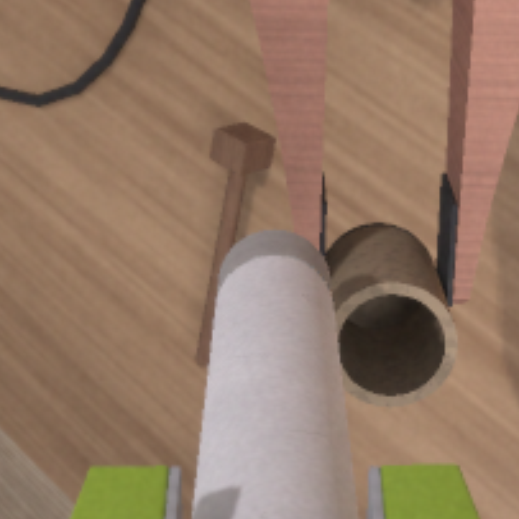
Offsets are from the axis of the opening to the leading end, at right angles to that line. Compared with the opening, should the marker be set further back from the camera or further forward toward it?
Further back

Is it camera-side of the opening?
Yes.

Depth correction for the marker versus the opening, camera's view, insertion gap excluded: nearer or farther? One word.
farther

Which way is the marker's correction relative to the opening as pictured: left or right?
Right

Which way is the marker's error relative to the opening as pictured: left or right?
Left

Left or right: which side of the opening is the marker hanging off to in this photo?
left
